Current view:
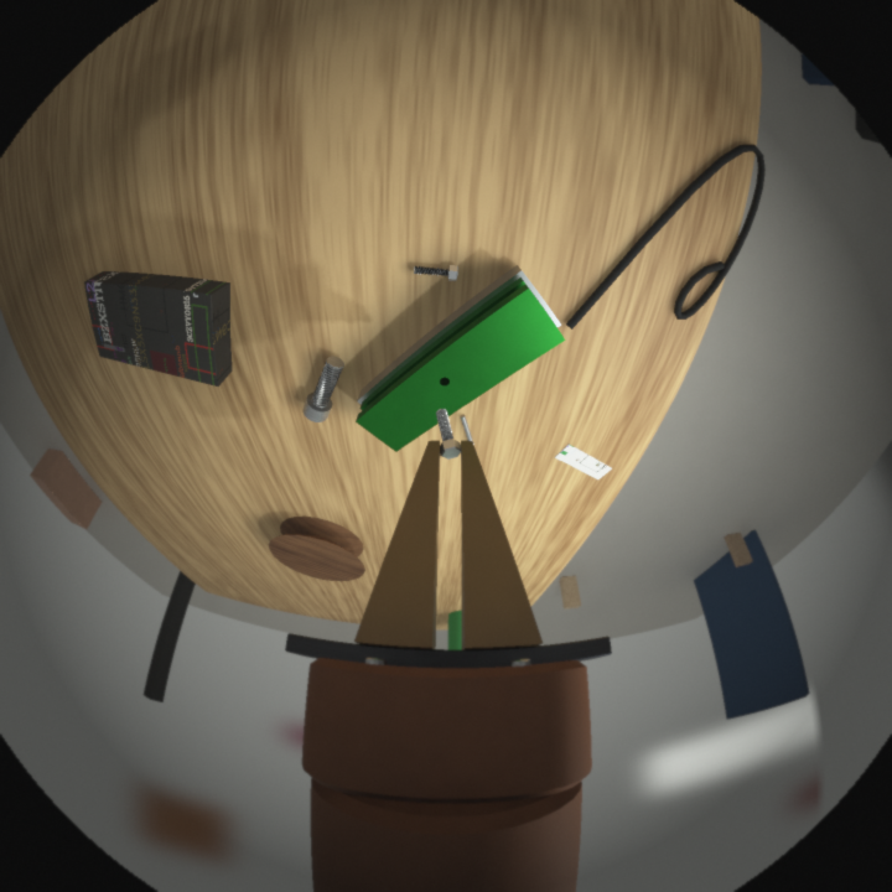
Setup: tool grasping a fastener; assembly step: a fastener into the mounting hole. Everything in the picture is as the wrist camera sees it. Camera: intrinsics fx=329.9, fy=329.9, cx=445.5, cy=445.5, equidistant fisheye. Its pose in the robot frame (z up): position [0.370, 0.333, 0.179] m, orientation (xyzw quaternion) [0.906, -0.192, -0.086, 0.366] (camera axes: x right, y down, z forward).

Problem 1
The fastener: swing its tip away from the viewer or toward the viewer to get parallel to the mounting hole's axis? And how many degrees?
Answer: Away, 10°

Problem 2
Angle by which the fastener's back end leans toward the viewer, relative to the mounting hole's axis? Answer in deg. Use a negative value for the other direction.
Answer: -10

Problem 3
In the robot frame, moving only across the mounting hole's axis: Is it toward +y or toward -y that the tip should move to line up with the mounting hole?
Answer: -y

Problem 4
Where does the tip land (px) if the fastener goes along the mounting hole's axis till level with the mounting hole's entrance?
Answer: [442, 375]

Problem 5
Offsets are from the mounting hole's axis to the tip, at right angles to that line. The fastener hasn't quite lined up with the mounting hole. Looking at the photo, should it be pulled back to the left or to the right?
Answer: It should be pulled back to the right.

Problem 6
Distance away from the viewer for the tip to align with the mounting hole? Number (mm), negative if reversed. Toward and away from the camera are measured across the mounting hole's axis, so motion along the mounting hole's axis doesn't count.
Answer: 4.1

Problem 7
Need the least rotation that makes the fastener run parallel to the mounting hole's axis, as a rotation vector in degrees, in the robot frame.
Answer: [-14, -7, 0]

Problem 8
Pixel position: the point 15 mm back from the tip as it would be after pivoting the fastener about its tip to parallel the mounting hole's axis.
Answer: [440, 435]

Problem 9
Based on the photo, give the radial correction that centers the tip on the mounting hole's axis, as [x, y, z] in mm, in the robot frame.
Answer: [-0.9, -4.2, 0.0]

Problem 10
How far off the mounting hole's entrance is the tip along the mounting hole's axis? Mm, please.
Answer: 31.2 mm

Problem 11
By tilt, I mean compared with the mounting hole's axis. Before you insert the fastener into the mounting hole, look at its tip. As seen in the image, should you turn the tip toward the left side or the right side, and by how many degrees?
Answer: The right side, 12 degrees

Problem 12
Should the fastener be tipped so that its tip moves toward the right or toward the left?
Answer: Its tip should move toward the right.

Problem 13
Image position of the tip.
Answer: [441, 412]

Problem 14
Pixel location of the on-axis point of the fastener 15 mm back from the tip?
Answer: [447, 439]

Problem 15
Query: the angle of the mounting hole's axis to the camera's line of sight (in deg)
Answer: 33°
